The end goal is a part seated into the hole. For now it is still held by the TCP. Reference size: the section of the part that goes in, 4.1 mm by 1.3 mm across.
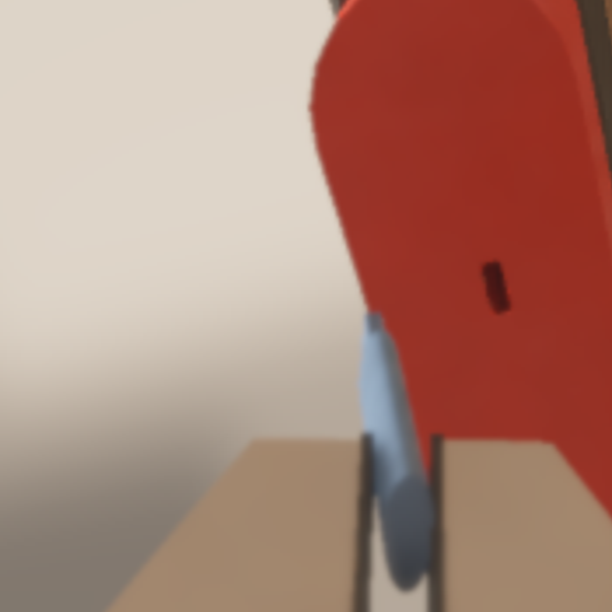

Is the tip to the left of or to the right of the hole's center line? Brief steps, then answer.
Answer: Tip at (371, 339), hole at (496, 288)
Gap along the axis ≈ 11.5 mm
Pushed straight in, it lands at (390, 275)
Its miss has a component of 106.4 px to the left
Scale that way ≈ 12.98 px/mm
Offset = 106.4 / 12.98 = 8.2 mm
Final answer: left
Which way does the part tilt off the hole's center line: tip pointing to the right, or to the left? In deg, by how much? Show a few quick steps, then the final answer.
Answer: Tip at (371, 339)
20 mm back along its center line: (395, 467)
If it were straight, that would be at (327, 486)
The difference has a component of 63.1 px to the right
At about 17.29 px/mm, that's 63.1 / 17.29 = 3.6 mm
Its back end leans asin(3.6 / 20) = 10° that way, so its tip points to the left
Final answer: left, 10°
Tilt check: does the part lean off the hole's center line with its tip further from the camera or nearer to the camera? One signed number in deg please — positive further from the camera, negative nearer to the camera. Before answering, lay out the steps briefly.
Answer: Tip at (371, 339)
20 mm back along its center line: (395, 467)
If it were straight, that would be at (327, 486)
The difference has a component of 28.6 px nearer to the camera
At about 14.84 px/mm, that's 28.6 / 14.84 = 1.9 mm
Its back end leans asin(1.9 / 20) = 5° that way, so its tip points further from the camera
Final answer: 5
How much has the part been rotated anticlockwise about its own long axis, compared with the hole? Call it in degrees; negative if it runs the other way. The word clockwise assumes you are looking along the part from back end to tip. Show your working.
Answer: Across its tip, its midline runs from (362, 339) to (380, 339)
Matched to the hole, that would run from (362, 341) to (380, 336)
So it's rolled about 18° clockwise
Final answer: -18
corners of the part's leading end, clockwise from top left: (363, 311), (381, 311), (379, 366), (362, 366)
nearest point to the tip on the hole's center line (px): (487, 354)
